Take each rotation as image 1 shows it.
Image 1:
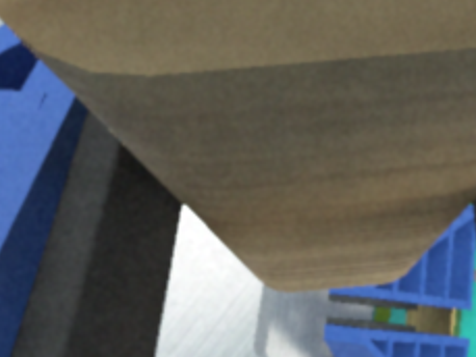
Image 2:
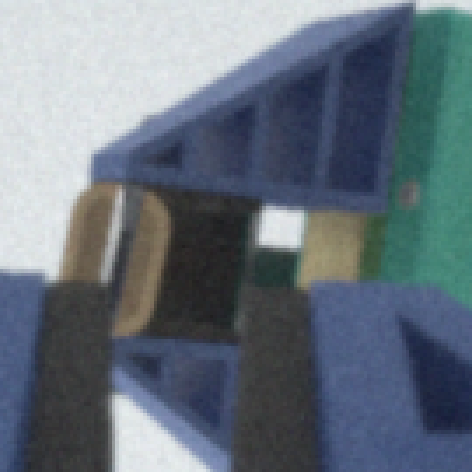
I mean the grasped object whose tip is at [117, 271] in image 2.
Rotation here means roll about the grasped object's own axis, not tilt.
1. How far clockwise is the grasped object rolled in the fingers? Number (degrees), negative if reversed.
-6.9
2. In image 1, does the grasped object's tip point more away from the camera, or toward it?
Away
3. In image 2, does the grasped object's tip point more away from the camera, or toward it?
Toward
